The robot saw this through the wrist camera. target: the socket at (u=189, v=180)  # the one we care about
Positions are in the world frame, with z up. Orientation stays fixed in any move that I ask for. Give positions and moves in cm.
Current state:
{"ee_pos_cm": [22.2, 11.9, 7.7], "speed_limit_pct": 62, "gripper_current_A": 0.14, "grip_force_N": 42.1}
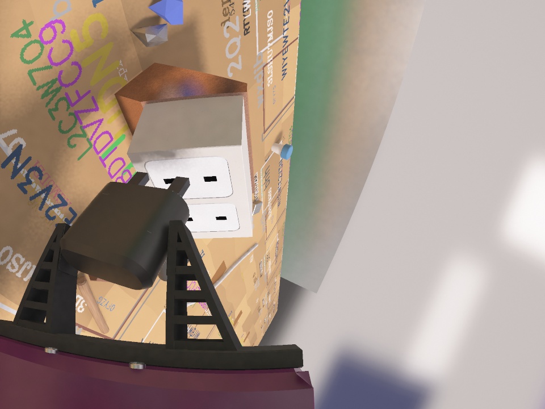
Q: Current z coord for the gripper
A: 7.7

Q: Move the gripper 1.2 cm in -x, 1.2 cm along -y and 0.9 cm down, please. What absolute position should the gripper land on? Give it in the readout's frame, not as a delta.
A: [21.0, 10.7, 6.8]
